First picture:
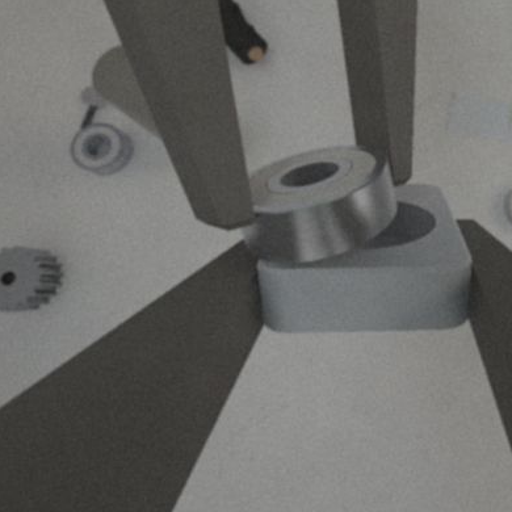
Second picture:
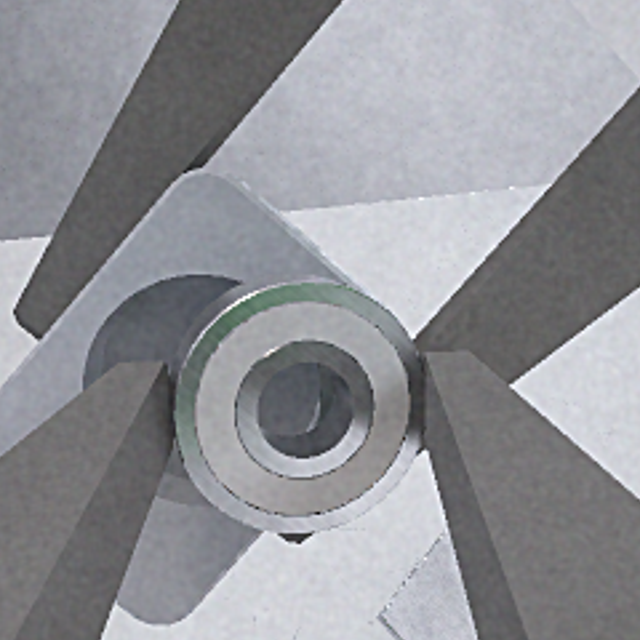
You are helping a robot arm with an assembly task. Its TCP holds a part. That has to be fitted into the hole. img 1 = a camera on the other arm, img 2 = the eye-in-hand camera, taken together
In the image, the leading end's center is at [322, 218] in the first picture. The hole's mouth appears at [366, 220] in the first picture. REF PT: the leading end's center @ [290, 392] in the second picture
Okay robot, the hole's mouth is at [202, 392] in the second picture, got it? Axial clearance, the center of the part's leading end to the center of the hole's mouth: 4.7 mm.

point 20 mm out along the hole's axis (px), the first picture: [364, 153]
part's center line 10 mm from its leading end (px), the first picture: [312, 184]
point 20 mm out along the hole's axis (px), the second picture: [183, 420]
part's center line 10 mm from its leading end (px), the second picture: [302, 406]
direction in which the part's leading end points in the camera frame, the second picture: [-0.27, -0.16, 0.95]
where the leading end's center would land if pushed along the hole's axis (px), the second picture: [291, 386]
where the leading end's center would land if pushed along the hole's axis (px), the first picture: [323, 235]

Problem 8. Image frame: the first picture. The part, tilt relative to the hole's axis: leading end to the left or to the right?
right

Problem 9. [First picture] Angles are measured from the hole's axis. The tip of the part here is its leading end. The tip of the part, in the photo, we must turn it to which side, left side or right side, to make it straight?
left

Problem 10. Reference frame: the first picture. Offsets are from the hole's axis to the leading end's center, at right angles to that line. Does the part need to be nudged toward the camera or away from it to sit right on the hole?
Away from it

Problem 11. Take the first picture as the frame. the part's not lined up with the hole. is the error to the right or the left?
to the left

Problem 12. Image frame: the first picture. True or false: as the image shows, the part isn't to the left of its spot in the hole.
False

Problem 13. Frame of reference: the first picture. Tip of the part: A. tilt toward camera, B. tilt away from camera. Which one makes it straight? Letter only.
A

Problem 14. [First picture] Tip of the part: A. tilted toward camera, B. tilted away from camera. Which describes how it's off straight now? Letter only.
B
